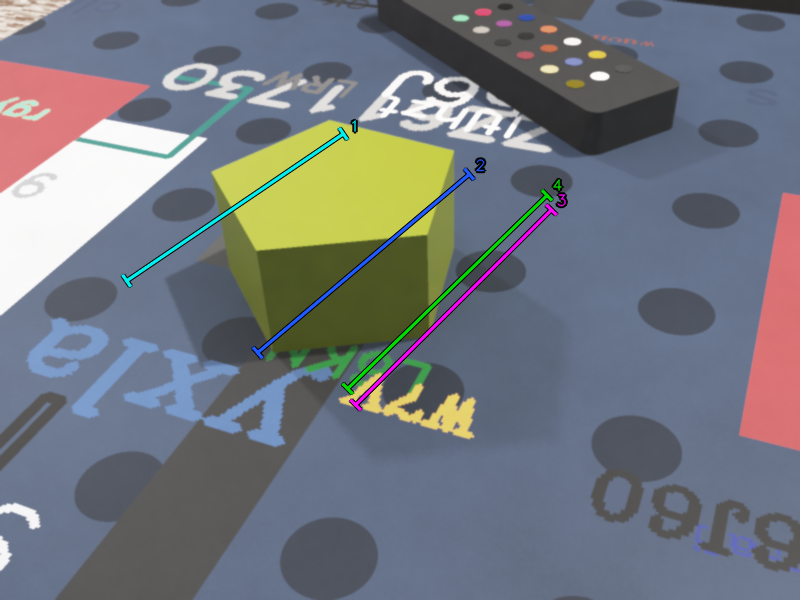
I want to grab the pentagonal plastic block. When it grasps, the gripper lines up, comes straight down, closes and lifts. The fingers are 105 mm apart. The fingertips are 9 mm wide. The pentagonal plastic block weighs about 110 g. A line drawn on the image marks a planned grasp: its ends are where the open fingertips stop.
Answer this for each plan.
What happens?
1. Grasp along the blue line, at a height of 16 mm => It's held firmly, and lifts cleanly.
